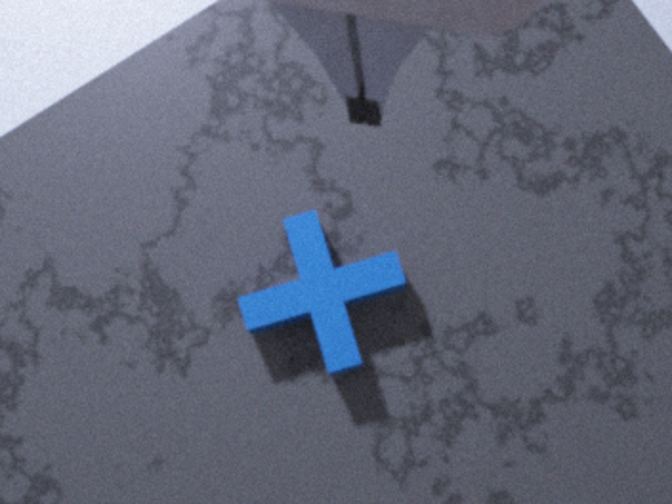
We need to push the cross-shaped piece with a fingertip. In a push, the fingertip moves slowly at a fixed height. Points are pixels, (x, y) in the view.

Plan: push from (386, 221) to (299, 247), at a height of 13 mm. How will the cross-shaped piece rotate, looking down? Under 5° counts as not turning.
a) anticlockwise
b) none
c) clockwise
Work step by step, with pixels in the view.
In the view, it goes mostly left.
The center of mass is at (323, 293).
The push's line passes above the center of mass.
Pushing left, above the center of mass, turns it counterclockwise.
Answer: a
